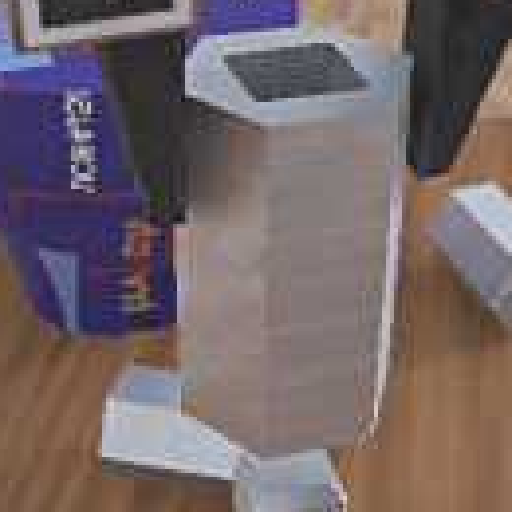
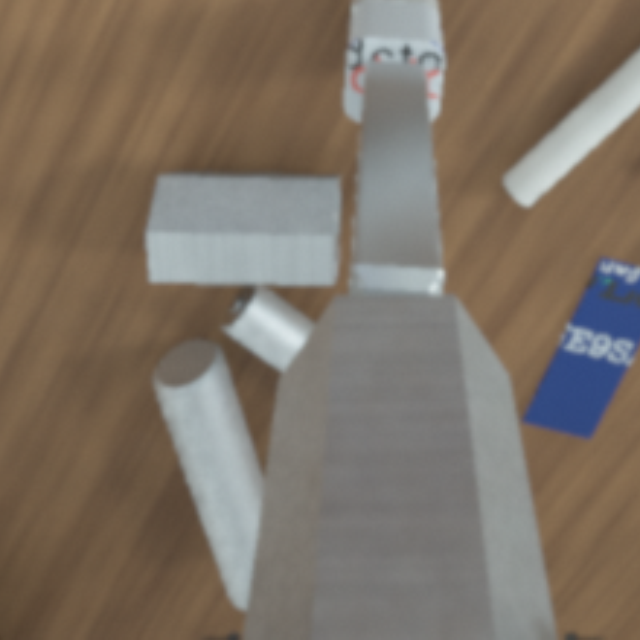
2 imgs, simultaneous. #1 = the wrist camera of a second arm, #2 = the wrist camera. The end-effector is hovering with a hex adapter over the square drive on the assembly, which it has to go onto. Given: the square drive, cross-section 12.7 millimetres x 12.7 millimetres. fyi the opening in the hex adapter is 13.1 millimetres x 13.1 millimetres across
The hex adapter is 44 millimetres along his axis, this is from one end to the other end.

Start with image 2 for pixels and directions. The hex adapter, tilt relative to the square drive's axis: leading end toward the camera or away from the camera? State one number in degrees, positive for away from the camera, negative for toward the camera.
0
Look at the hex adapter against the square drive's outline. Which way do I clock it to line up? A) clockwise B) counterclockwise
A
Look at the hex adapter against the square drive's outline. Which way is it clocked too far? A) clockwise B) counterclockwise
B
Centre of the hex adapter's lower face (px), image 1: (285, 393)
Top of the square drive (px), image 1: (289, 467)
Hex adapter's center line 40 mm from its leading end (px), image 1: (293, 105)
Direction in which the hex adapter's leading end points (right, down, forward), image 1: [0.01, 0.79, 0.61]
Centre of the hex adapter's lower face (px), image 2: (394, 374)
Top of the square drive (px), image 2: (394, 315)
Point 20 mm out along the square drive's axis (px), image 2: (394, 448)
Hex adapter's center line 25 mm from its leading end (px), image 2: (399, 592)
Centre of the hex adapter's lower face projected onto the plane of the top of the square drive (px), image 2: (394, 306)
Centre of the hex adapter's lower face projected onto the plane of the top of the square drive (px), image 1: (285, 460)
